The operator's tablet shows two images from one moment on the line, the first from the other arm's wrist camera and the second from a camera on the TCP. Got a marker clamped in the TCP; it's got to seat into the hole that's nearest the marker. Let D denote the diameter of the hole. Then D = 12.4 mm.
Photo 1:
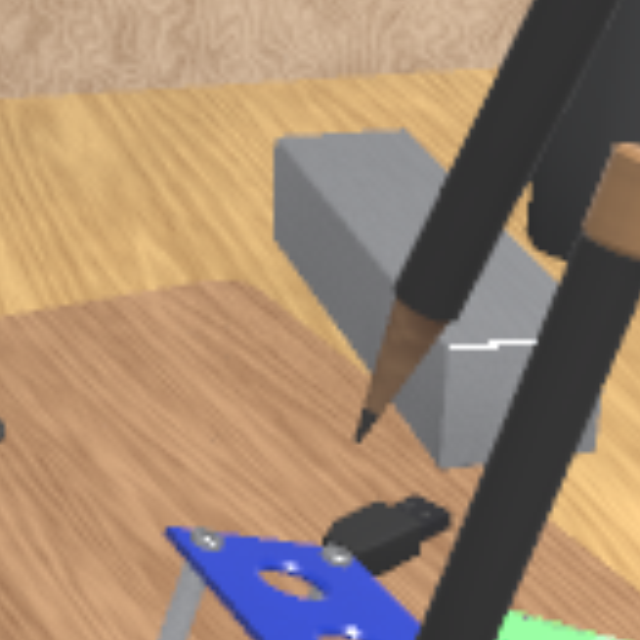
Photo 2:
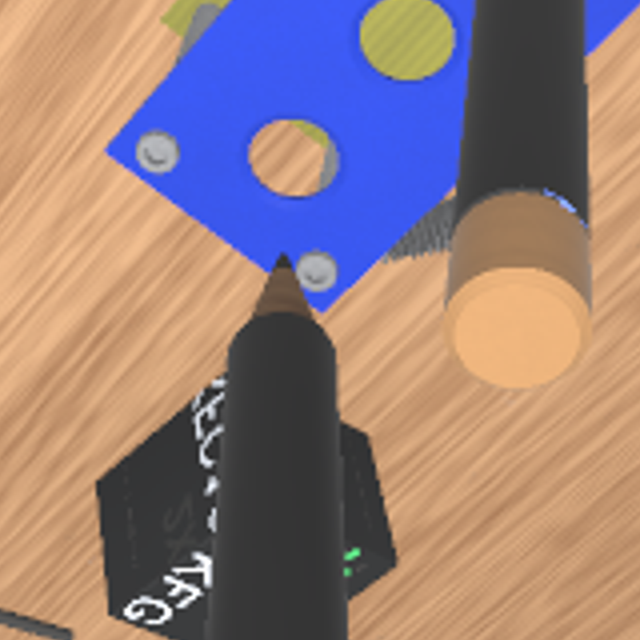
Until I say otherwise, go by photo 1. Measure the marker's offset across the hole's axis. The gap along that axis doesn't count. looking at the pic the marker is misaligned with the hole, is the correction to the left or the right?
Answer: to the left
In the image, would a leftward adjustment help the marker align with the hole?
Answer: Yes
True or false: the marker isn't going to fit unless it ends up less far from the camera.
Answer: False
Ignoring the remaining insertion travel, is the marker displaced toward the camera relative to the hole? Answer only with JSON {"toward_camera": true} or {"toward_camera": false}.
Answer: {"toward_camera": true}
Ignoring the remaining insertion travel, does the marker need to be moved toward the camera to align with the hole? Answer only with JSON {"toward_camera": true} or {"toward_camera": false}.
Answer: {"toward_camera": false}
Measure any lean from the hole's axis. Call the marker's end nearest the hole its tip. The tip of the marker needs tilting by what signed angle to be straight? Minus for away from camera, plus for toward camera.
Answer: +8.8°
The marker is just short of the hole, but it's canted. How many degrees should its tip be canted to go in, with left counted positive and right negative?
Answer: -5.5°
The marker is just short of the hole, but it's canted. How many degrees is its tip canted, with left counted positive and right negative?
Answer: +5.5°
